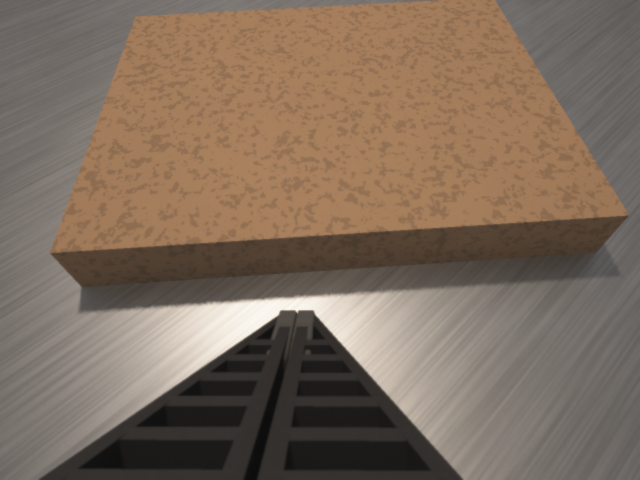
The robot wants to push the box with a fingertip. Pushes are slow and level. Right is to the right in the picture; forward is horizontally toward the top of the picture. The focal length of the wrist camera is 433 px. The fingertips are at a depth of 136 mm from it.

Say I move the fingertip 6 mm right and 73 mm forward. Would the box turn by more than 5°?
No

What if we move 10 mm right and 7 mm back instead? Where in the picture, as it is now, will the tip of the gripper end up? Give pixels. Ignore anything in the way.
(330, 355)

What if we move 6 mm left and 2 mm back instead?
(277, 341)
